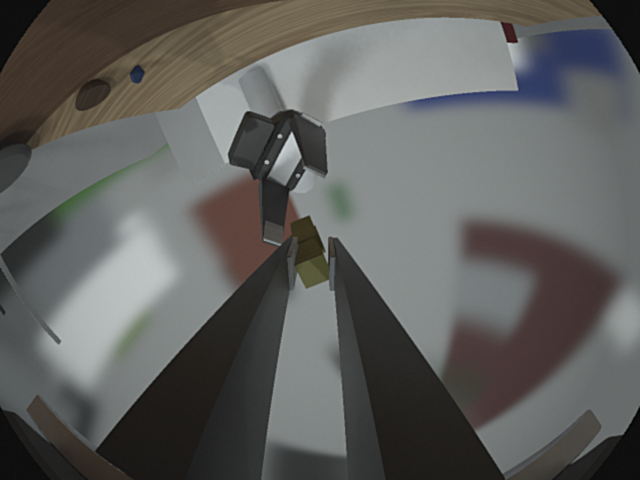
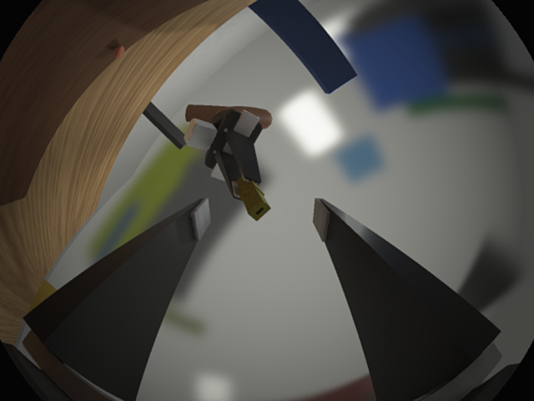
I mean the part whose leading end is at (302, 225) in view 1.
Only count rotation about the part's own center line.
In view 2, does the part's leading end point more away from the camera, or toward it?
Toward
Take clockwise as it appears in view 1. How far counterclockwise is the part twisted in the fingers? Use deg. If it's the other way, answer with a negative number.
20
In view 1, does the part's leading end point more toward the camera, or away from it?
Away
